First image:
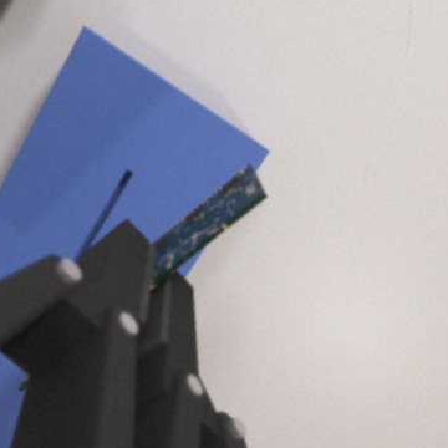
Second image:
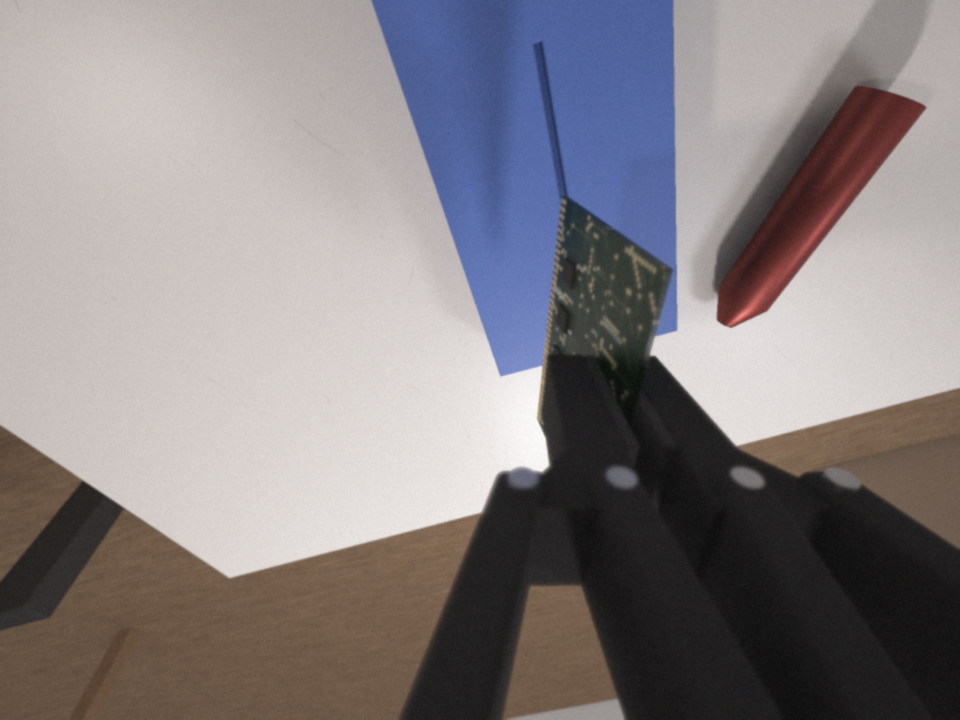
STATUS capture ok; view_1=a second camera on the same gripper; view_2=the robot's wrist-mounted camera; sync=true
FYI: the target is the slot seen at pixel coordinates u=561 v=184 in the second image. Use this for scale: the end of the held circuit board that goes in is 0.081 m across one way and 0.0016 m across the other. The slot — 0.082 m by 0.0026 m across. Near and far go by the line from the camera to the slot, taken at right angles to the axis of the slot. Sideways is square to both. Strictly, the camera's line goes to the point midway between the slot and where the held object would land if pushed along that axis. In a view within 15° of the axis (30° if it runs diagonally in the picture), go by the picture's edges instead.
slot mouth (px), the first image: (78, 258)
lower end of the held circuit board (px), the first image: (156, 242)
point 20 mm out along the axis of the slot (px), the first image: (72, 277)
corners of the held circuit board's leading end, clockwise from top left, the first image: (73, 307), (245, 166), (248, 170), (76, 310)
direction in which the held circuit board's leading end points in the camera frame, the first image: [0.04, -0.34, 0.94]
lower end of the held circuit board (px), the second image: (549, 324)
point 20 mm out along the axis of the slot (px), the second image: (575, 202)
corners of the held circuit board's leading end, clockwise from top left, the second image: (560, 202), (566, 202), (540, 414), (536, 414)
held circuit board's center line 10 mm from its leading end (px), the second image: (559, 339)
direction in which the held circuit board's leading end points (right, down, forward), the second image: [-0.19, -0.55, 0.82]
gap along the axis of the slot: 34 mm
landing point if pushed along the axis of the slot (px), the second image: (533, 277)
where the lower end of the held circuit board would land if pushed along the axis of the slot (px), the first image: (154, 215)
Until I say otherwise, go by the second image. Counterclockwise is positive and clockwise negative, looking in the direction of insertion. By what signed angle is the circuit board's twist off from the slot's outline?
-17°
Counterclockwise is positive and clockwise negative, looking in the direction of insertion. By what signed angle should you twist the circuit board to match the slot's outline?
+17°
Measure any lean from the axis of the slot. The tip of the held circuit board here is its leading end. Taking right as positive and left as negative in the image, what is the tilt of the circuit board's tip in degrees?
-8°
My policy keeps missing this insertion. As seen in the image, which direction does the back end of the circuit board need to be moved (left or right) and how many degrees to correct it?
Left, 8 degrees
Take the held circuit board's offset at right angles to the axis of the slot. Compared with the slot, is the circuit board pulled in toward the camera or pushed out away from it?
Pushed out
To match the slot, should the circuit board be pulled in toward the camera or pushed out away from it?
Pulled in
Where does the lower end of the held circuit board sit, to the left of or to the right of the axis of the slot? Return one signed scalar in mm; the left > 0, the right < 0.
23
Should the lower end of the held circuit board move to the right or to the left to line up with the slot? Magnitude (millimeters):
23 mm right
